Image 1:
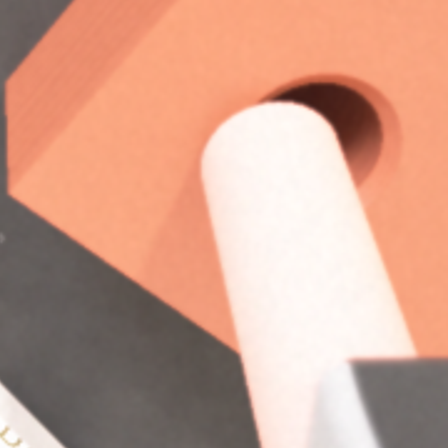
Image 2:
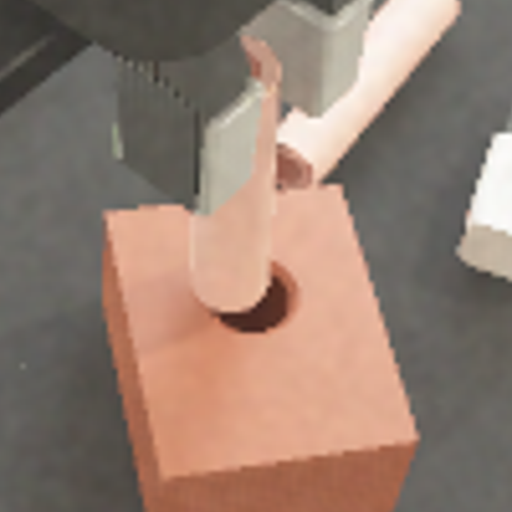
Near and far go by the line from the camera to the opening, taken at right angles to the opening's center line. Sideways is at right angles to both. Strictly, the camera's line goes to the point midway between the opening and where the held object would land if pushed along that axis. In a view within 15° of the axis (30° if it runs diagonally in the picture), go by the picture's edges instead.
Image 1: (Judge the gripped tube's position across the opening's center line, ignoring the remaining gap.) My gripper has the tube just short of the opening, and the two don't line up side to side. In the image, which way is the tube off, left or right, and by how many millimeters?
Left, 4 mm

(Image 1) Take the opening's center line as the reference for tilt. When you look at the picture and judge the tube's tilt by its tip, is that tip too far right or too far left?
The tip is too far right.

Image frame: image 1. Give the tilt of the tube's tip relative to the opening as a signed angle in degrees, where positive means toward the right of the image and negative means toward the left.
+2.7°

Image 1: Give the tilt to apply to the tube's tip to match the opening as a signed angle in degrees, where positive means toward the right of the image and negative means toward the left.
-2.7°

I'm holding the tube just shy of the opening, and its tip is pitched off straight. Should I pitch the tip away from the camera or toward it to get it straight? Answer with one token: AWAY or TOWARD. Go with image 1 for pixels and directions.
AWAY
